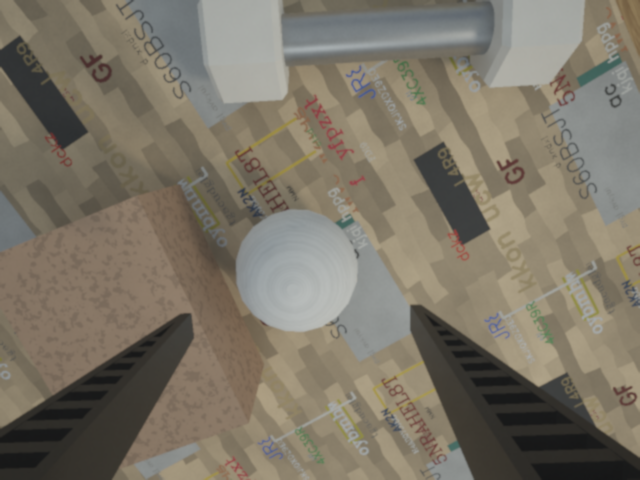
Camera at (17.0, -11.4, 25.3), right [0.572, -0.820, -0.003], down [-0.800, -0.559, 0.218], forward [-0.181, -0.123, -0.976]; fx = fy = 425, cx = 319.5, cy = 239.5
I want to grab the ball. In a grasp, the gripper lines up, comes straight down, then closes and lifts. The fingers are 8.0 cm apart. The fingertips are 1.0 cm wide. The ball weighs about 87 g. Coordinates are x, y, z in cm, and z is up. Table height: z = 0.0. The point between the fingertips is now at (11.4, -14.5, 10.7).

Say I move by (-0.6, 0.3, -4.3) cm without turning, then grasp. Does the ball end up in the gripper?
No.

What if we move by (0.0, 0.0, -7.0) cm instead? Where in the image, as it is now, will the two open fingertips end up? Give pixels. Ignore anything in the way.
(231, 270) and (382, 265)

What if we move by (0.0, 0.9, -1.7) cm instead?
(185, 295) and (382, 288)
